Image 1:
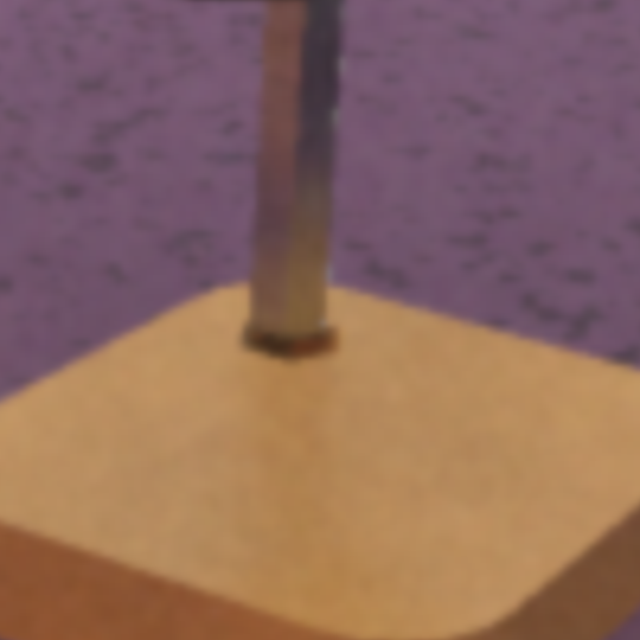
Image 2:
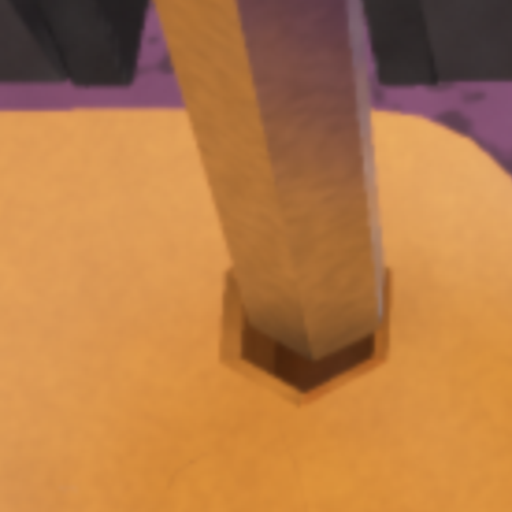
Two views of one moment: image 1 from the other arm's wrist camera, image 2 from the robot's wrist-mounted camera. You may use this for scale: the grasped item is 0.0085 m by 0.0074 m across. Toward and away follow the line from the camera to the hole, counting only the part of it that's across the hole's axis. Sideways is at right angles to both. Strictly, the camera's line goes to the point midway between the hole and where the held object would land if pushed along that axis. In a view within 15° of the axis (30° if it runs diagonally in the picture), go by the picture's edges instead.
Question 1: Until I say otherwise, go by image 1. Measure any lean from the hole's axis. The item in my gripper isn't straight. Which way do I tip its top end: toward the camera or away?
Toward the camera.
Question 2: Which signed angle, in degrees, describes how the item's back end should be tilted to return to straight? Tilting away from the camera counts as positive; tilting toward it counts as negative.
-5.7°
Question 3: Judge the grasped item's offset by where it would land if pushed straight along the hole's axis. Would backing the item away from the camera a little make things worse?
Yes
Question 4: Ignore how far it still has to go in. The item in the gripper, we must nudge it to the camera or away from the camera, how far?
To the camera, 1 mm.
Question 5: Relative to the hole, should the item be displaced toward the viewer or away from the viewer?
Toward the viewer
